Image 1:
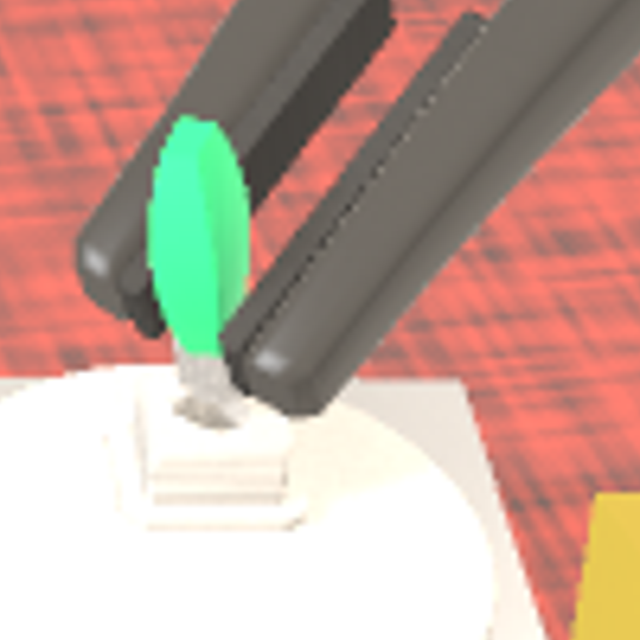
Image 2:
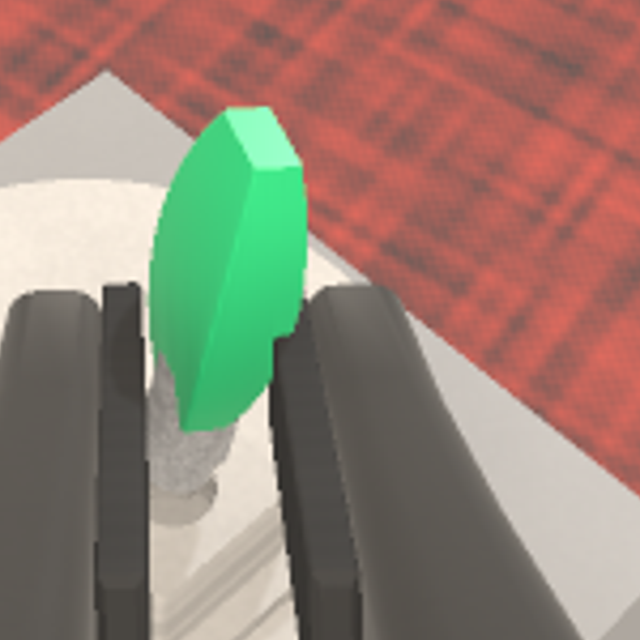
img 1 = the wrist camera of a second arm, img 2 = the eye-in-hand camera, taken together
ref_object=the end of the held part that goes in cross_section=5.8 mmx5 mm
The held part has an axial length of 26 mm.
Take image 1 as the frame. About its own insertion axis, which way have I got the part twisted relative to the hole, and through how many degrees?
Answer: Clockwise, through 25 degrees.
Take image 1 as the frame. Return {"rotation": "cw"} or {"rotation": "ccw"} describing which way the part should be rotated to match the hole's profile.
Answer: {"rotation": "ccw"}
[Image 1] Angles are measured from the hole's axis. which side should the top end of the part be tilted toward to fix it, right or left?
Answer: right
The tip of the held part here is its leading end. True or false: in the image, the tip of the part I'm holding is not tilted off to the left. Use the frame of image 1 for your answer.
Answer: True
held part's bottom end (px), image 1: [219, 385]
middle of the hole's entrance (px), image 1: [215, 409]
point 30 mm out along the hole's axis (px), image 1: [262, 115]
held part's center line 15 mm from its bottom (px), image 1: [201, 243]
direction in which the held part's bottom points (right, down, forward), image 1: [0.21, 0.78, 0.59]
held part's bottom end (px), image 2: [173, 461]
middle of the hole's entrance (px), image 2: [171, 485]
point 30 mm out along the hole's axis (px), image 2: [189, 149]
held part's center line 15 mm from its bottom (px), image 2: [223, 277]
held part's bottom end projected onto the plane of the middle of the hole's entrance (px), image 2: [171, 485]
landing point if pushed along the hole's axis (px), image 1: [215, 408]
